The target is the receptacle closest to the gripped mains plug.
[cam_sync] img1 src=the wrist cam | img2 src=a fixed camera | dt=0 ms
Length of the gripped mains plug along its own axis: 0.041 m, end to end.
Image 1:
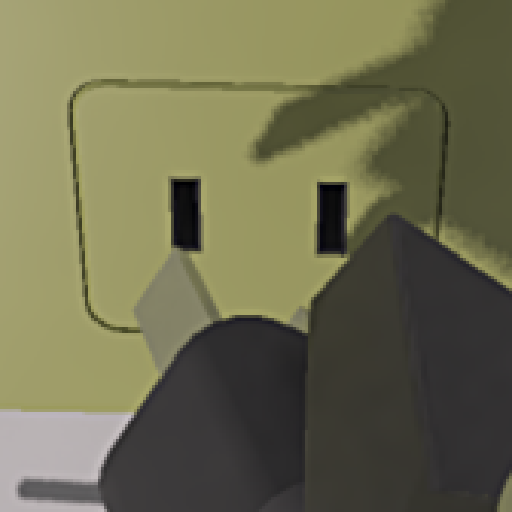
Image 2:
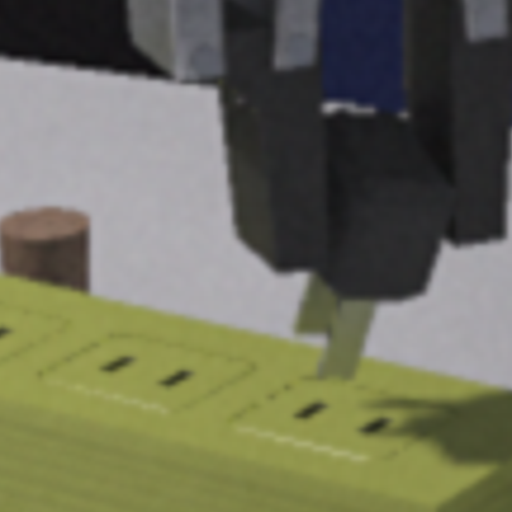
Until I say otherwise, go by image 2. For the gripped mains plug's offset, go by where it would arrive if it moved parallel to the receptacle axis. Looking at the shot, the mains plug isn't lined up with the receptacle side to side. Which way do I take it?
Right
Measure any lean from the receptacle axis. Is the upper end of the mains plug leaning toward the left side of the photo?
No
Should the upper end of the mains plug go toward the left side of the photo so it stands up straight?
Yes
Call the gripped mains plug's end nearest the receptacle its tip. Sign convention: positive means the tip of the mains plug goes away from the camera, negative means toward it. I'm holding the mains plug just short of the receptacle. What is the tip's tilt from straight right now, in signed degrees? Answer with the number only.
10
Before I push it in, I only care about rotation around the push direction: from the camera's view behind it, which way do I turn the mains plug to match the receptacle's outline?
Counterclockwise
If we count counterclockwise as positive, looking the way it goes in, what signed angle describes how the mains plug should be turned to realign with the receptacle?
35°
